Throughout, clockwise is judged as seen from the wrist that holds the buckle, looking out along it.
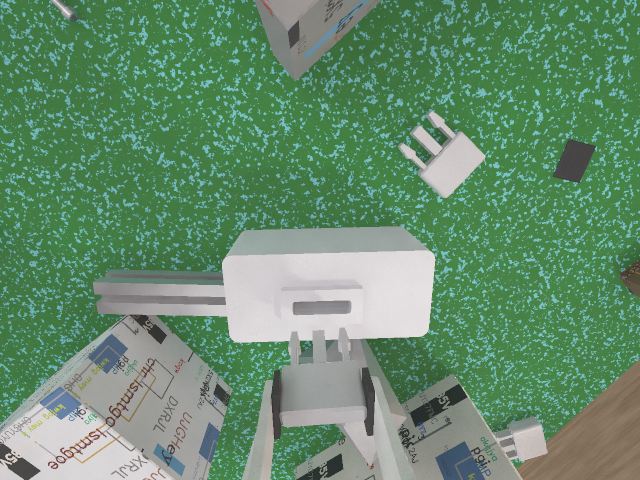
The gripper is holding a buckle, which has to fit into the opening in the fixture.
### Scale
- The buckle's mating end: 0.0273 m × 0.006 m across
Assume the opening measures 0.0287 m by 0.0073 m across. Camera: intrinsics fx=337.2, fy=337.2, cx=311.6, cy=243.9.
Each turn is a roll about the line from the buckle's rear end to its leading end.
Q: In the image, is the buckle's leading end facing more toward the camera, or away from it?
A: away

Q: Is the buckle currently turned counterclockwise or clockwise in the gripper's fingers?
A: counterclockwise

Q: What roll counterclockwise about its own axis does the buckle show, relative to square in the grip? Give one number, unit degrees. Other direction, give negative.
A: 4
